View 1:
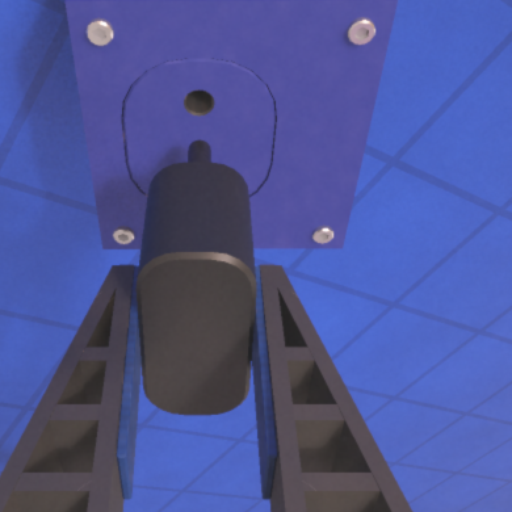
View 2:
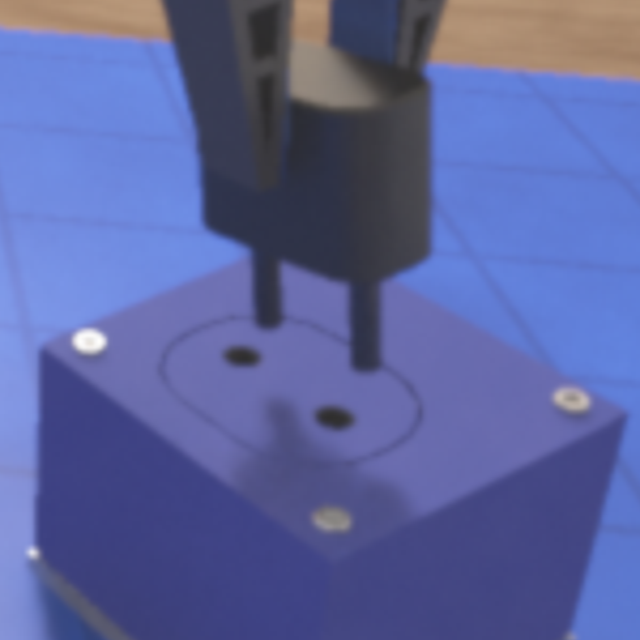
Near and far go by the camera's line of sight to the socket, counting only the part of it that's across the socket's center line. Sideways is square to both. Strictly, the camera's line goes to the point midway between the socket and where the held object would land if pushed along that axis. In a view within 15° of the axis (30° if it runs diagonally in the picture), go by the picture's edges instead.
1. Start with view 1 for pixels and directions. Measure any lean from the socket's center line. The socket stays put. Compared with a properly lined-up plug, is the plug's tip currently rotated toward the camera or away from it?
The tip is rotated 10° away from the camera.

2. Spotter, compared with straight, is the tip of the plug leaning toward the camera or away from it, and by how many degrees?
Away from the camera, 10°

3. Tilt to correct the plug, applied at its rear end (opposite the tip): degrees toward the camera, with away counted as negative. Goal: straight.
-10°

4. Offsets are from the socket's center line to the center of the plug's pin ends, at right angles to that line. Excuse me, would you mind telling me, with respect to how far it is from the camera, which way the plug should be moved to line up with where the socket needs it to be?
Nearer the camera

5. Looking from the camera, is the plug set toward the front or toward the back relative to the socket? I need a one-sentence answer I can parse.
It is set toward the back.

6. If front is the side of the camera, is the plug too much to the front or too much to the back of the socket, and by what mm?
Too much to the back, 4 mm.
